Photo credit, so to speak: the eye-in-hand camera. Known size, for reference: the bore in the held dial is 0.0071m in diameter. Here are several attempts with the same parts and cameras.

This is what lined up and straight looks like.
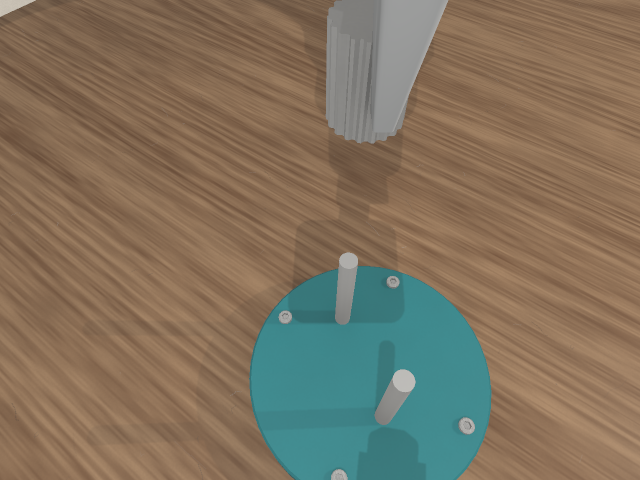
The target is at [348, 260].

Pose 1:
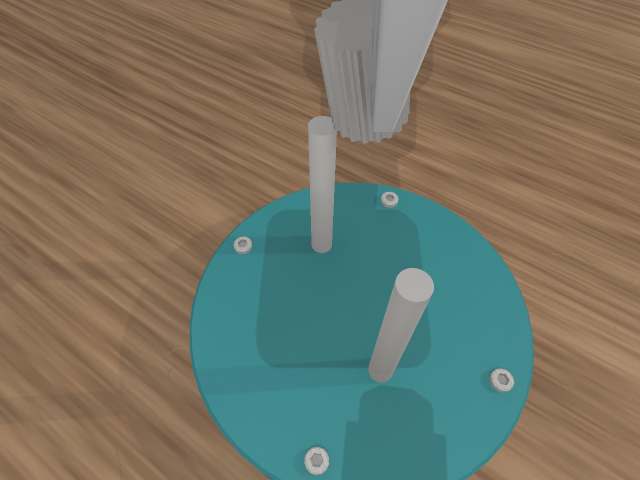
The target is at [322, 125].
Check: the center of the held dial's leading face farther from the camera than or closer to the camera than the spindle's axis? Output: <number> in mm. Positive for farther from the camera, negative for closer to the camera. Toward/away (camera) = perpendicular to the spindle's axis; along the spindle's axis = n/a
2.6
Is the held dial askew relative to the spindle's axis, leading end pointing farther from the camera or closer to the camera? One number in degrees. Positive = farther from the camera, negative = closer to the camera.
5
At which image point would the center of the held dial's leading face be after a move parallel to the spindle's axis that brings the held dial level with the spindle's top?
[369, 120]
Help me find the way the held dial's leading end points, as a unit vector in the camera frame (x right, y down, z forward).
[0.17, 0.49, 0.85]
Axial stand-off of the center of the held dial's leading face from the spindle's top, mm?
1.8 mm

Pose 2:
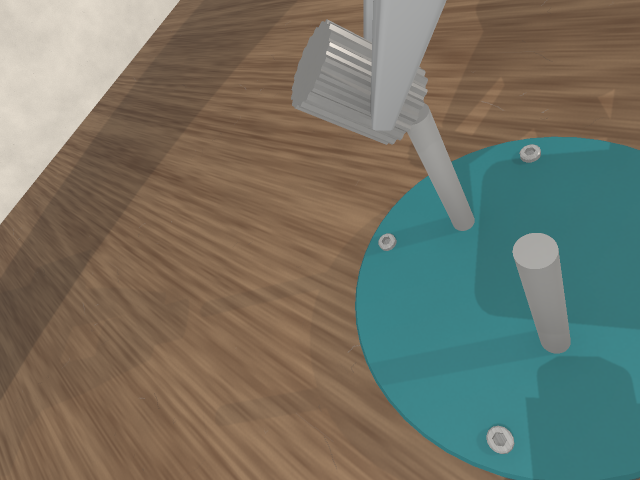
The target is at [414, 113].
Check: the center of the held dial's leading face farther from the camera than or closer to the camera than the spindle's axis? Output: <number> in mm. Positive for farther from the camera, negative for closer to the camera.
-1.4
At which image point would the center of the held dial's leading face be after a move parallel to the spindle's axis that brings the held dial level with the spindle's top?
[408, 121]
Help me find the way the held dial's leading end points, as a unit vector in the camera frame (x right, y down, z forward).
[0.88, 0.23, 0.41]
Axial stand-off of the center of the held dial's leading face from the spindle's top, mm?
5.0 mm

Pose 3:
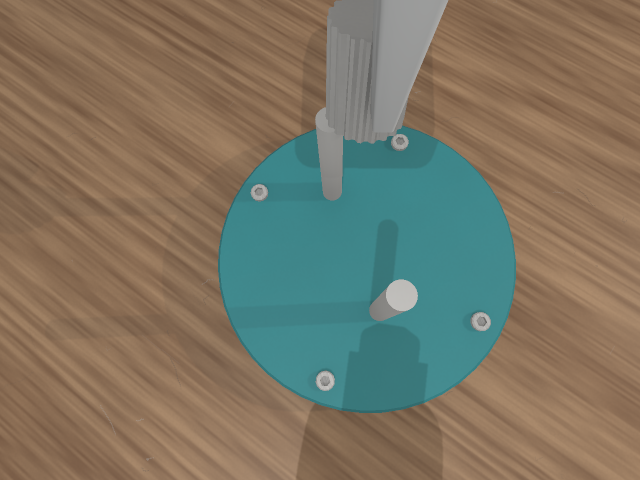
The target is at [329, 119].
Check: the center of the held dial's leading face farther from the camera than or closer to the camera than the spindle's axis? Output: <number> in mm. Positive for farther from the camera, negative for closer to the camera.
-0.9
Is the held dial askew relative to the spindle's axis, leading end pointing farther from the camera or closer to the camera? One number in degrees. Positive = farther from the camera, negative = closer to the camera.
-21
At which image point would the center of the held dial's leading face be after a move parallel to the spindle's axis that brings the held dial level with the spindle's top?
[363, 123]
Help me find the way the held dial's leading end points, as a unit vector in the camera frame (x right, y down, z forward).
[0.00, 0.56, 0.83]
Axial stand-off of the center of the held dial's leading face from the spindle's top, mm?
3.3 mm

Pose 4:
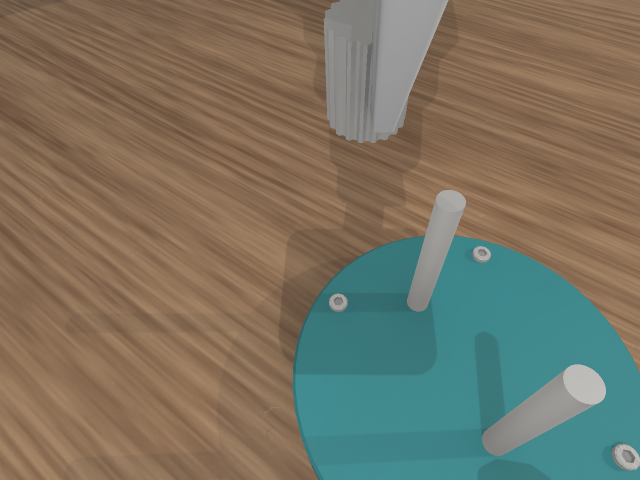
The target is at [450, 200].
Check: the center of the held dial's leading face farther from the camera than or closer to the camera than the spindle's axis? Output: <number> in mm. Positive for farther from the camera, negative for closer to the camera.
10.4
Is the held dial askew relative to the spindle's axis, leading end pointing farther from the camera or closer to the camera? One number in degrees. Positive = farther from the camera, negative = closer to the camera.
3
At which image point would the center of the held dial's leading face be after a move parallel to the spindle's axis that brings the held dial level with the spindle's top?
[363, 156]
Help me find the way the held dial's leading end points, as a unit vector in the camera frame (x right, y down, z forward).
[0.04, 0.54, 0.84]
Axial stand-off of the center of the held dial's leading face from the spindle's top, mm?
12.4 mm

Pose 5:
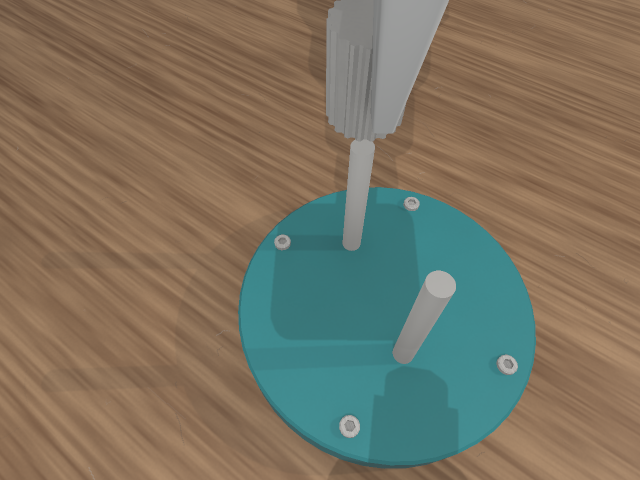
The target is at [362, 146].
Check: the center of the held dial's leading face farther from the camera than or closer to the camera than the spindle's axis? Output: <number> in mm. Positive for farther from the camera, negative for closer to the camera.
-6.8
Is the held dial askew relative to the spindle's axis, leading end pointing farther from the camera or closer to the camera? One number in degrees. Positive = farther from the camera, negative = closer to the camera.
3
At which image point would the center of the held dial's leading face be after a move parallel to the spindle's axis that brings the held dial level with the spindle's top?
[358, 164]
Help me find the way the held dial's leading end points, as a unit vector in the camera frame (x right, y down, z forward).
[0.01, 0.48, 0.88]
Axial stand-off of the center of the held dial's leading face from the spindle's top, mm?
17.7 mm

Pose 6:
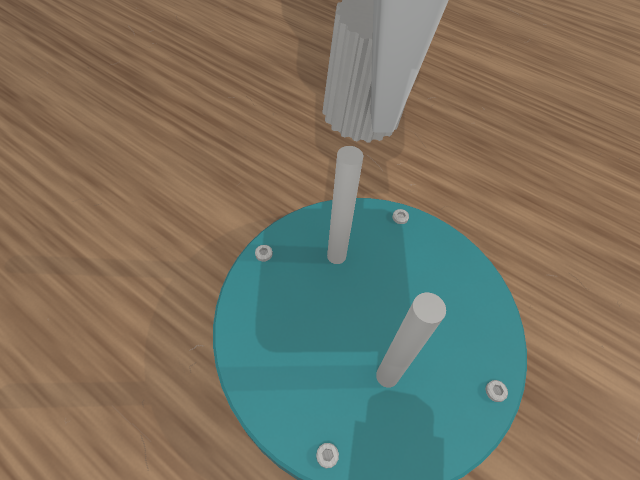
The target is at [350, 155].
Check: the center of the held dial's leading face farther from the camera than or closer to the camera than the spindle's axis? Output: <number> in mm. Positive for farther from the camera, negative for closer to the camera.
-0.2
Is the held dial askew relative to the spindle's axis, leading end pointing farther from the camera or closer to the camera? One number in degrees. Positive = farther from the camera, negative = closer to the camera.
1
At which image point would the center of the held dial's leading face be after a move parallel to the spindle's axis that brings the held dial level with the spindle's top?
[354, 156]
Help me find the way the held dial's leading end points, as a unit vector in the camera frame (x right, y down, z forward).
[-0.10, 0.53, 0.84]
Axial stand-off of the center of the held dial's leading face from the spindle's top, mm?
13.6 mm

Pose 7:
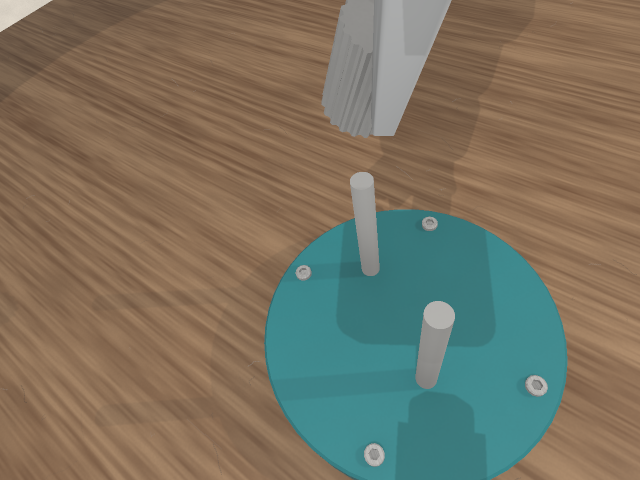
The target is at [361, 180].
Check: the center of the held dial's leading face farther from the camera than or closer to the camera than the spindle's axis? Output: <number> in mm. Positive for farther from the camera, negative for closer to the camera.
0.0
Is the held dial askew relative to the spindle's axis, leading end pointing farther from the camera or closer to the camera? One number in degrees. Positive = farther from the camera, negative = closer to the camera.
13
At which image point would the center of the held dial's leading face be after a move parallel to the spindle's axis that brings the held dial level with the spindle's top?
[365, 180]
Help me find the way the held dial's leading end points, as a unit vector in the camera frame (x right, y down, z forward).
[-0.14, 0.36, 0.92]
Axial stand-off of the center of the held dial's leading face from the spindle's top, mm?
26.0 mm
